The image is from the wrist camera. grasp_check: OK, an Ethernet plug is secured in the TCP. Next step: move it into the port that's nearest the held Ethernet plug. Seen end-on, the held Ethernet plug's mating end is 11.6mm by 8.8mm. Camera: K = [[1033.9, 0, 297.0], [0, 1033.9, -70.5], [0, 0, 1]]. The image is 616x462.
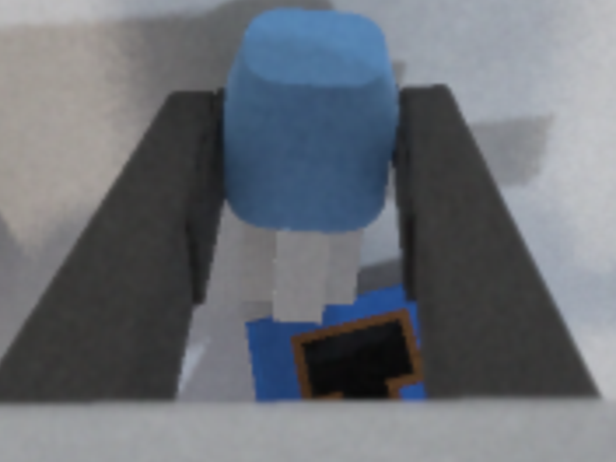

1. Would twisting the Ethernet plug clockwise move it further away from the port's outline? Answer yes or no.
Yes
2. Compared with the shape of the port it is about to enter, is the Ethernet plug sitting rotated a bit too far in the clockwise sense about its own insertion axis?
Yes
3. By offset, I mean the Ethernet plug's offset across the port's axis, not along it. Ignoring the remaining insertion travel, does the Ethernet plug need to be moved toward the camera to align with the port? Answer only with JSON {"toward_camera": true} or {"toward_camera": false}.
{"toward_camera": true}
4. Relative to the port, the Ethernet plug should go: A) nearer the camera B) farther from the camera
A
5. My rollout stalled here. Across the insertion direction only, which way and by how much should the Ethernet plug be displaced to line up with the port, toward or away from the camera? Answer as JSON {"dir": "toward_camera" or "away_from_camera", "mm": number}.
{"dir": "toward_camera", "mm": 2.0}
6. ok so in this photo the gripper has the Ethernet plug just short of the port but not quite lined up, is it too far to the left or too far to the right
too far to the left
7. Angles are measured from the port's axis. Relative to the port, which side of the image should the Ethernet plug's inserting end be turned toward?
Right
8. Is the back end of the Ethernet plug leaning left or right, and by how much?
Right, 12°
